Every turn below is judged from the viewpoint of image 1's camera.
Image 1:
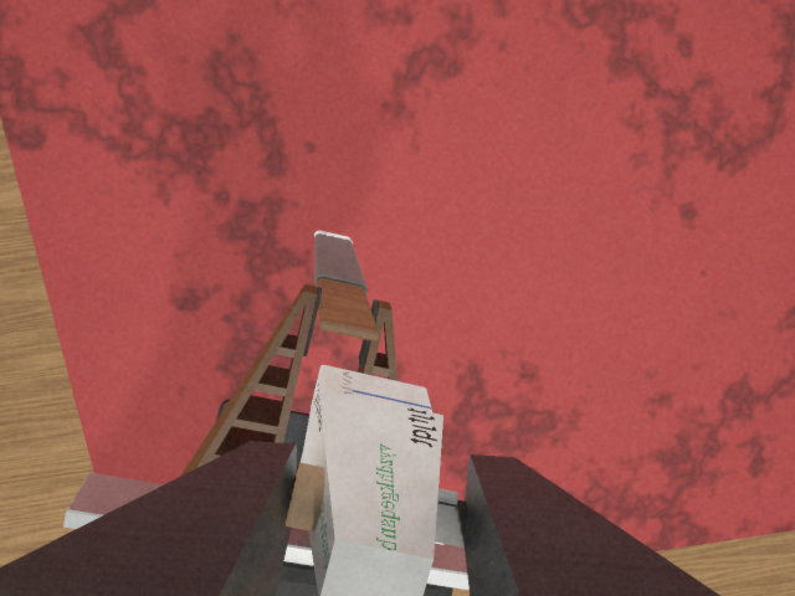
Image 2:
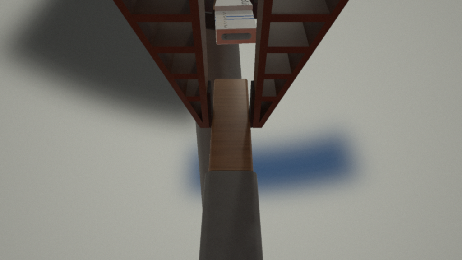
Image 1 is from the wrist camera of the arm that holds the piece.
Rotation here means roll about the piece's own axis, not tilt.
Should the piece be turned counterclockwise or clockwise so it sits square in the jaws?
Counterclockwise

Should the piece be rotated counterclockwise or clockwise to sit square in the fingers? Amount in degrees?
Counterclockwise, 11°
